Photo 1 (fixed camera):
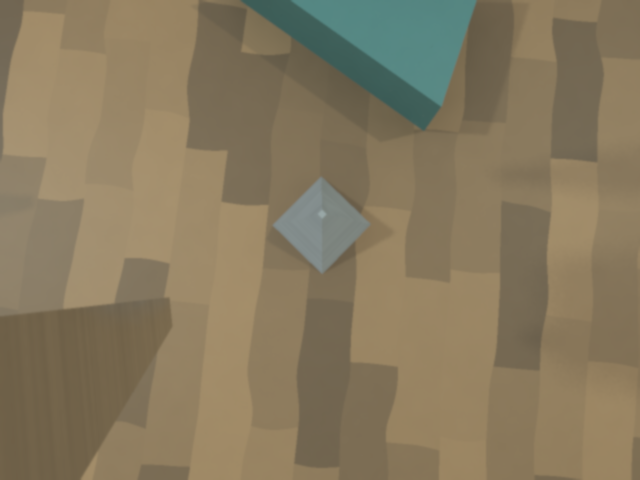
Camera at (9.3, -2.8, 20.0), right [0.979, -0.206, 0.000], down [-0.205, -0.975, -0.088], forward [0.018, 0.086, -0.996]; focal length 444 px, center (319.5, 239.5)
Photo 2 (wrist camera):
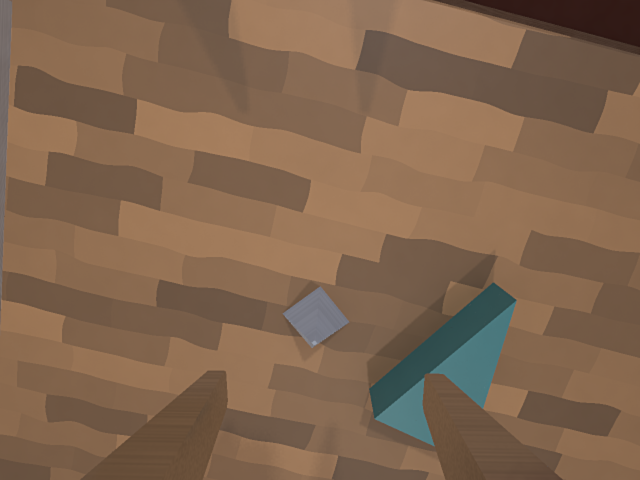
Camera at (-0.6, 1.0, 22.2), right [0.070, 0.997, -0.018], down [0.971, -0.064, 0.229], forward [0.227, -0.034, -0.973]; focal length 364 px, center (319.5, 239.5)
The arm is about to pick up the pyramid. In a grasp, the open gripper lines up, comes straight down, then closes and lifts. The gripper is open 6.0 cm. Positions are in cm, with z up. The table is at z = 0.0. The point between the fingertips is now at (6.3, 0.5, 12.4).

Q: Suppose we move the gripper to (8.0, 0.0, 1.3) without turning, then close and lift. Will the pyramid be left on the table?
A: Yes.

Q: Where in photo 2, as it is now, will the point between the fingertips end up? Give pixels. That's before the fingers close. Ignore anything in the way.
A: (318, 298)

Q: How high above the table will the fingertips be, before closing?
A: 1.3 cm

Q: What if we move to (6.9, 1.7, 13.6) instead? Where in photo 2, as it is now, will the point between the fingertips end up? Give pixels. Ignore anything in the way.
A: (369, 432)

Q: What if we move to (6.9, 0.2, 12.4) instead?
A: (317, 403)
